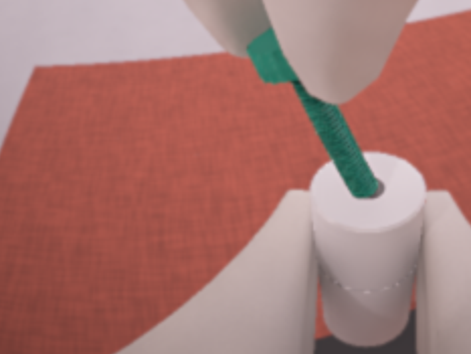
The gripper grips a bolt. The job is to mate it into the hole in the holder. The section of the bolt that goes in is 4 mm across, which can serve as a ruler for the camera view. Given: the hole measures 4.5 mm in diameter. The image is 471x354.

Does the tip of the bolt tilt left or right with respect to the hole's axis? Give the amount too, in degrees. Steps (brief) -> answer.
Tip at (365, 189)
10 mm back along its center line: (335, 134)
If it were straight, that would be at (365, 135)
The difference has a component of 30.4 px left
At about 8.3 px/mm, that's 30.4 / 8.3 = 3.7 mm
Its rear end leans asin(3.7 / 10) = 22° that way, so its tip points right
So: 22° right
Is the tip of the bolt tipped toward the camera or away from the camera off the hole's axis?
toward
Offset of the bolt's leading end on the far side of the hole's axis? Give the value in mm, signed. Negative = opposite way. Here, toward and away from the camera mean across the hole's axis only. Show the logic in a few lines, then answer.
Tip at (365, 189), hole at (368, 187)
Gap along the axis ≈ 0.8 mm
Pushed straight in, it lands at (365, 193)
Its miss has a component of 5.6 px toward the camera
Scale that way ≈ 5.24 px/mm
Offset = 5.6 / 5.24 = 1.1 mm
So: -1.1
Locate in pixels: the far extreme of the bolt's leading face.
(365, 180)
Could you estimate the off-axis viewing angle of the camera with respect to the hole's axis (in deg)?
43
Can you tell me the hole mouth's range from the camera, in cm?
6.7 cm
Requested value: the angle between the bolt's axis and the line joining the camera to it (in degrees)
51
